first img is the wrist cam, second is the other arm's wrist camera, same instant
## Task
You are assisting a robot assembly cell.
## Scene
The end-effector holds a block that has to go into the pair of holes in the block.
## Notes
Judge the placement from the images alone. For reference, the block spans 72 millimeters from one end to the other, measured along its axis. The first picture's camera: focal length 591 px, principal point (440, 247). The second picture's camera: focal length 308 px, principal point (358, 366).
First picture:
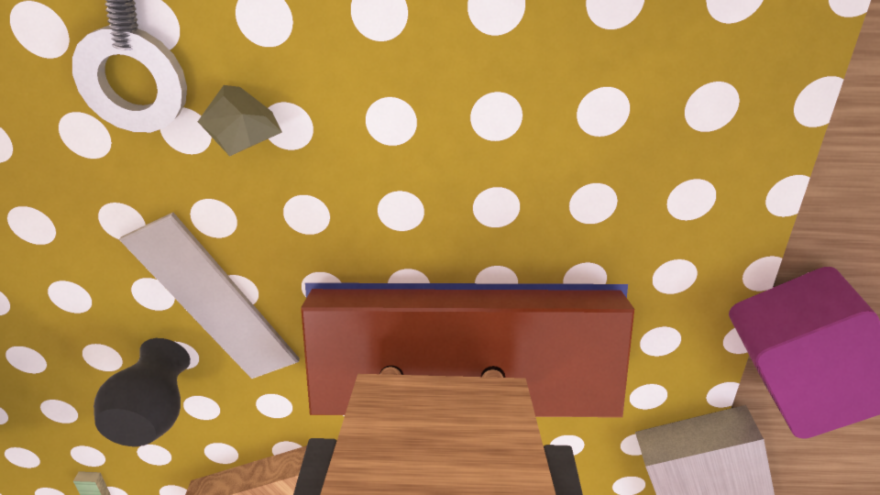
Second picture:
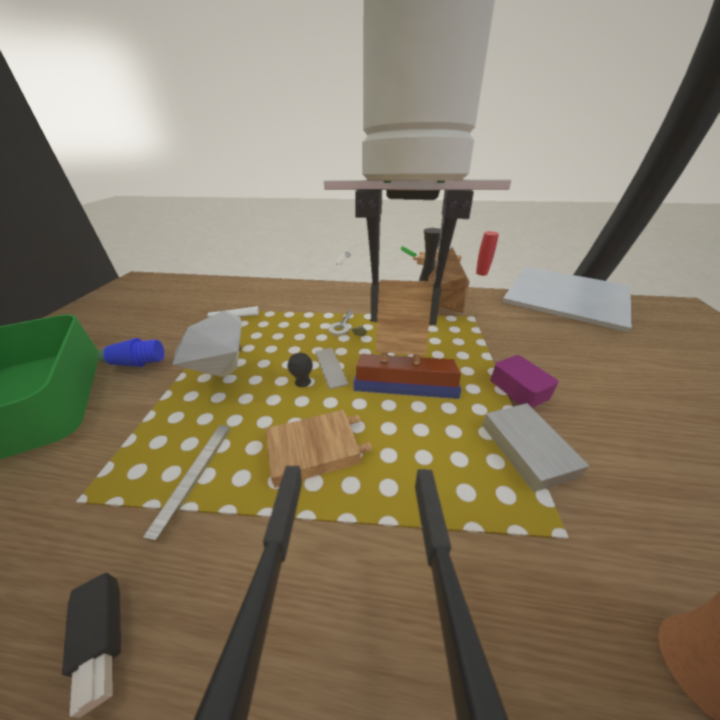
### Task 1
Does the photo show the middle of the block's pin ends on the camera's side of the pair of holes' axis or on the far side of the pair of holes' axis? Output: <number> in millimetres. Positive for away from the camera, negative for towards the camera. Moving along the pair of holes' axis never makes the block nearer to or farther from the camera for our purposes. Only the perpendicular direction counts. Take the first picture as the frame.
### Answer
0.0
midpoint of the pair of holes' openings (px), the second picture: (400, 363)
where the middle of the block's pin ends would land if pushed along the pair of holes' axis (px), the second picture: (399, 363)
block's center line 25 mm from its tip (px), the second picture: (401, 336)
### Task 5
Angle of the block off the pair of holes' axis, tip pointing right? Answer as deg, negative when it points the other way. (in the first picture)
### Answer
0
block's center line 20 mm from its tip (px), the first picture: (440, 416)
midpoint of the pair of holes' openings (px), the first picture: (442, 376)
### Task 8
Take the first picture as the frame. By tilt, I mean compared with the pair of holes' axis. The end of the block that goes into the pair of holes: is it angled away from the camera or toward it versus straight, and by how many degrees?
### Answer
Away from the camera, 2°
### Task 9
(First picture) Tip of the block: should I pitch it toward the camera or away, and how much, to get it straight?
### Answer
Toward, 2°
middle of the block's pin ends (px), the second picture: (399, 362)
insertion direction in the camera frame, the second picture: [-0.02, 0.93, 0.37]
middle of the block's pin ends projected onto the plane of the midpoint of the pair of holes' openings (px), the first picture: (441, 376)
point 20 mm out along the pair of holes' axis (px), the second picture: (401, 342)
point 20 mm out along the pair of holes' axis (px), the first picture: (441, 418)
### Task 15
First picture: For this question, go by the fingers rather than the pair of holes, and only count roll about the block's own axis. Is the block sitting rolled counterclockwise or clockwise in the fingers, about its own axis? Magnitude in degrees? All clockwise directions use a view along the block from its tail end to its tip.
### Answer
0°
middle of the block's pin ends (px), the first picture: (441, 377)
